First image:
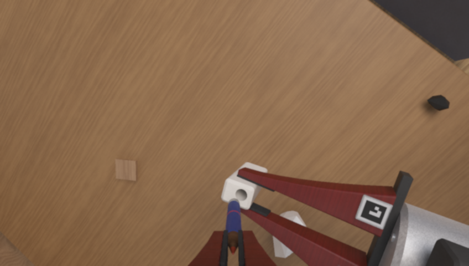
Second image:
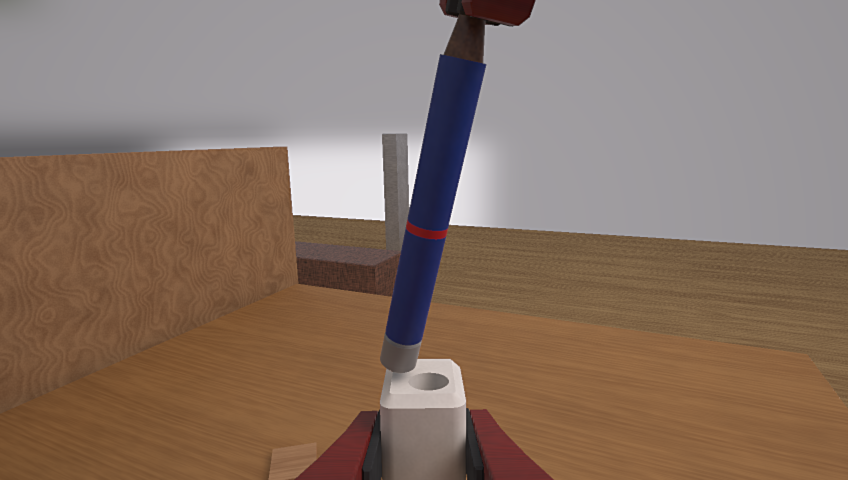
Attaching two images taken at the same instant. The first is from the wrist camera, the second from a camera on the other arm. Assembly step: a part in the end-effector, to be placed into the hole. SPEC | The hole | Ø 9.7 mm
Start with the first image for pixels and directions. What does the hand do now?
Tilt the part's tail end 16.7 degrees left and 8.2 degrees down in the image, pivoting on its leading end. Shift the part 5.0 mm right and 6.5 mm up in the image. Then guide it straight in.
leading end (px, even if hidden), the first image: [233, 203]
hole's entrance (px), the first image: [241, 194]
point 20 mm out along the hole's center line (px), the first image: [233, 204]
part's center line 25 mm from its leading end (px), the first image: [233, 212]
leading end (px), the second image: [397, 363]
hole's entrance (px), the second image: [428, 381]
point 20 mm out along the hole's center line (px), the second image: [427, 299]
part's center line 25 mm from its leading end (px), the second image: [416, 273]
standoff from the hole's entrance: 3.1 mm
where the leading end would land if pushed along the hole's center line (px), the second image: [397, 376]
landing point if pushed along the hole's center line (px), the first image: [235, 202]
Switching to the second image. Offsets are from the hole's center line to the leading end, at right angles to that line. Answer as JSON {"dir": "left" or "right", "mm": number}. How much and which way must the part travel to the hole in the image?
{"dir": "right", "mm": 7.5}
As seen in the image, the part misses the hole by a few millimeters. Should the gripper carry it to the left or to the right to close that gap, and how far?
To the right, 7.5 mm
